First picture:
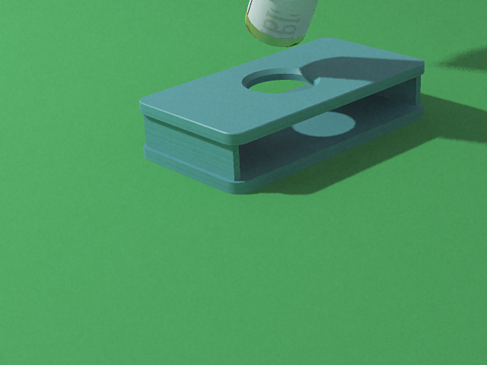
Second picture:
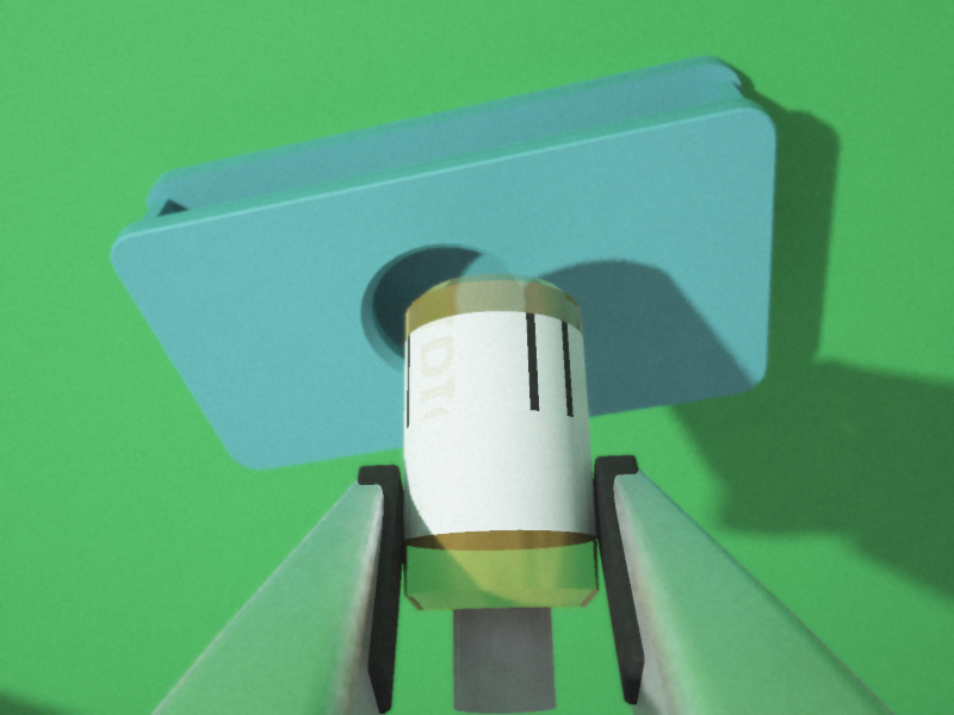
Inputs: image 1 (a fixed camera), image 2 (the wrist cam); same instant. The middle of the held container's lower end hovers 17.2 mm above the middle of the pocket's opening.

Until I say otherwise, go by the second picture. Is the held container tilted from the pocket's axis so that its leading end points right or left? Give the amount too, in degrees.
left, 1°
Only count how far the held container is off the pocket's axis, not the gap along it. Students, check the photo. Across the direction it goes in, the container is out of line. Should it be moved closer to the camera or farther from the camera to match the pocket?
Farther
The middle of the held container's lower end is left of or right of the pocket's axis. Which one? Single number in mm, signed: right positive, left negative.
7
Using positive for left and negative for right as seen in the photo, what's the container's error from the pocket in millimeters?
-7 mm
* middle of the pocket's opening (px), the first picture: (280, 80)
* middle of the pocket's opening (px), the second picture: (448, 319)
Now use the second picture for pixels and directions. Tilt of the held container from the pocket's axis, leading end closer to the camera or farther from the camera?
closer
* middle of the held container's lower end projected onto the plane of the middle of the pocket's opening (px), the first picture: (276, 67)
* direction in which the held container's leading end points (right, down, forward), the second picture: [-0.02, -0.94, 0.34]
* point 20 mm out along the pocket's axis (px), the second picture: (446, 392)
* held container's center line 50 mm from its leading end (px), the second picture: (503, 656)
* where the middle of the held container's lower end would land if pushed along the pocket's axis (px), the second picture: (489, 246)
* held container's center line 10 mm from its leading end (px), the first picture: (280, 10)
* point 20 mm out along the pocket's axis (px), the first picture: (279, 33)
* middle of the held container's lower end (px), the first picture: (274, 28)
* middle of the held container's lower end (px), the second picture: (492, 305)
